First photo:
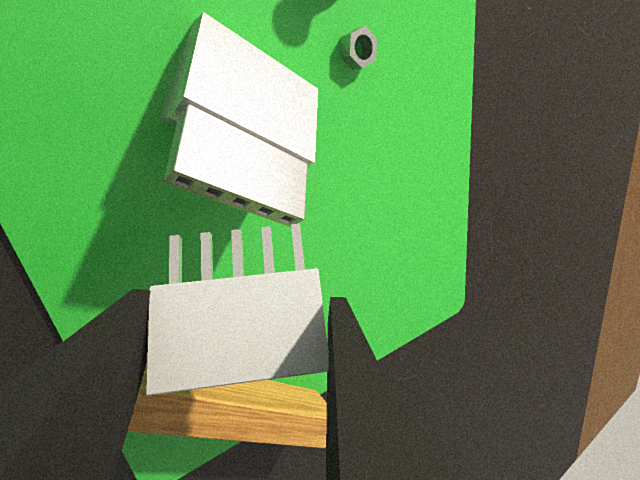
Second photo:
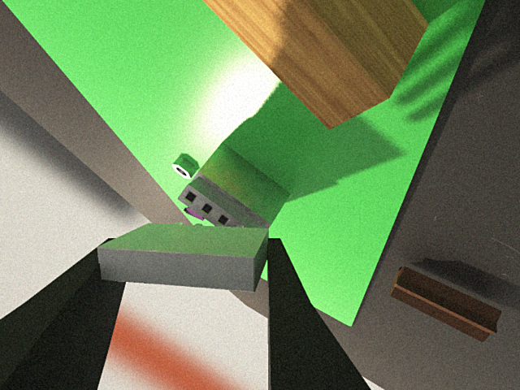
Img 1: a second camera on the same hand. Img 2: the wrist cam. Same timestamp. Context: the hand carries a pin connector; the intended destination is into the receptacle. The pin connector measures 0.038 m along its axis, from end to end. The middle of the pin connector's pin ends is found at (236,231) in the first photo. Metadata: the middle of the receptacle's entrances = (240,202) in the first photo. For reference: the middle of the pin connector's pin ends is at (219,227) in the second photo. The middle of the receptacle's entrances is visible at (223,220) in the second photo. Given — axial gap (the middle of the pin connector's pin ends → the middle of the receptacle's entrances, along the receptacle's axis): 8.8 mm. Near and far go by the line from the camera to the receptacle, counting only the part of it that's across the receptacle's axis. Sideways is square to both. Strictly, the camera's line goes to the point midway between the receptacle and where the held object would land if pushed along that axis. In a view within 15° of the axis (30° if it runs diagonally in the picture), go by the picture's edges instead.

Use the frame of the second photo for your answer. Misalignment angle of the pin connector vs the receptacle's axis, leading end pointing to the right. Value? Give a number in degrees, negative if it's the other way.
9
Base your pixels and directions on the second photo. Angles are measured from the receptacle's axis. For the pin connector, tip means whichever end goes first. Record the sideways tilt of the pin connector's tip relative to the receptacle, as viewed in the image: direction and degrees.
Right, 9°
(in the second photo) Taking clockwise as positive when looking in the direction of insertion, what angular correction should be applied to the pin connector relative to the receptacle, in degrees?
37°
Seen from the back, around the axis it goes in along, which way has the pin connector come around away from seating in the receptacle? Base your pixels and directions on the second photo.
Counterclockwise
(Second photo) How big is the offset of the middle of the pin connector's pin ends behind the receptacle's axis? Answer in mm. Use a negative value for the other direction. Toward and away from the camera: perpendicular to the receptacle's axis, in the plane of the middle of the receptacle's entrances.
0.0
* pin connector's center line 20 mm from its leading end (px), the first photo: (240,304)
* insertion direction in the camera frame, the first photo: [0.03, -0.93, 0.37]
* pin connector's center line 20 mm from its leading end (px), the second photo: (200,244)
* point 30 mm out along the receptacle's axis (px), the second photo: (209,250)
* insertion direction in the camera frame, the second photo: [0.00, -0.22, 0.97]
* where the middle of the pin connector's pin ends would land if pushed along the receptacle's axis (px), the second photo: (223,220)
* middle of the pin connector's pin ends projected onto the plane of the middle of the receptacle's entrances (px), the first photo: (240,202)
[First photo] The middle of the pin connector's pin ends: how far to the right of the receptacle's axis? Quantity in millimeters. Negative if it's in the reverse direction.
0.0
